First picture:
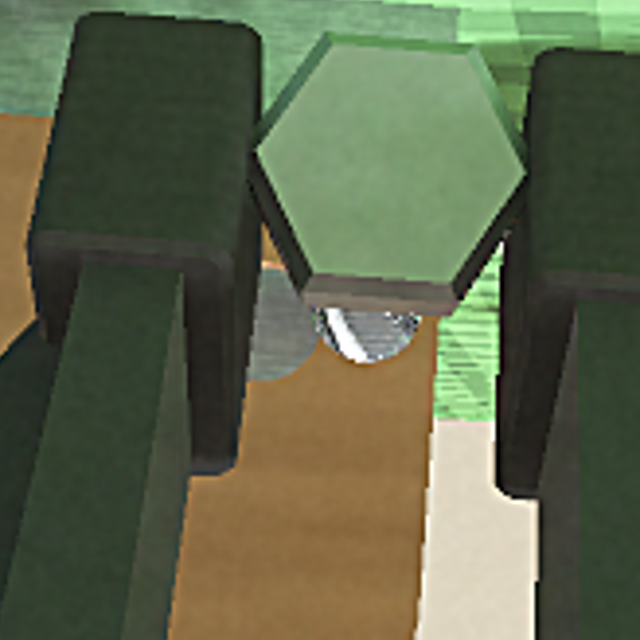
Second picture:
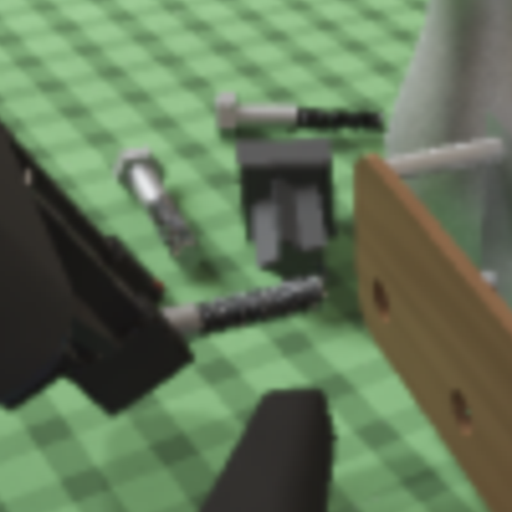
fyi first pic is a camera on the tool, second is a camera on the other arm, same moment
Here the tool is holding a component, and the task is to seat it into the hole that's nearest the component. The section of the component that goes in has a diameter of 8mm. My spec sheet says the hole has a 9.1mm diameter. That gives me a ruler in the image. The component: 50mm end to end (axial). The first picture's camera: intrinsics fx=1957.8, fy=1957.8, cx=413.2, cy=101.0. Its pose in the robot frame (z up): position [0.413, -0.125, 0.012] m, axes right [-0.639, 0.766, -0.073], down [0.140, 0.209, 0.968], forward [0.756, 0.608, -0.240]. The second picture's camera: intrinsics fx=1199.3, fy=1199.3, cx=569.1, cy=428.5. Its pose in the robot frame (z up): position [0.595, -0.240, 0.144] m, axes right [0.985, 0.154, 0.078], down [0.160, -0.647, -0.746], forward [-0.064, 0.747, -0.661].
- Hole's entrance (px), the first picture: (261, 321)
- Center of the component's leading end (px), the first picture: (366, 306)
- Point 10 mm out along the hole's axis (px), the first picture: (254, 302)
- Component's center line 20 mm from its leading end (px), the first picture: (373, 262)
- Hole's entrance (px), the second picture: (381, 301)
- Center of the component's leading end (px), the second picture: (320, 293)
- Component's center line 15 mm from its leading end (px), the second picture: (250, 309)
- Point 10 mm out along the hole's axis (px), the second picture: (336, 312)
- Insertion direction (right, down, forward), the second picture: [0.87, -0.27, 0.41]
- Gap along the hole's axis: 10 mm
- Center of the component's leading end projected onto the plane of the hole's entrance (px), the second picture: (366, 282)
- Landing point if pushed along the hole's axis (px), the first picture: (365, 325)
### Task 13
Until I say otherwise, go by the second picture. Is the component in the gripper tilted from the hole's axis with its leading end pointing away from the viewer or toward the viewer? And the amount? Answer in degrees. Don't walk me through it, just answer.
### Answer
Toward, 1°
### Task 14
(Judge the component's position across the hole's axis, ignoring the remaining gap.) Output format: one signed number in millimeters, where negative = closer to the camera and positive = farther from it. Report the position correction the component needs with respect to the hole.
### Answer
-6
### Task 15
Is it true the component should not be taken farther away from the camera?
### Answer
Yes
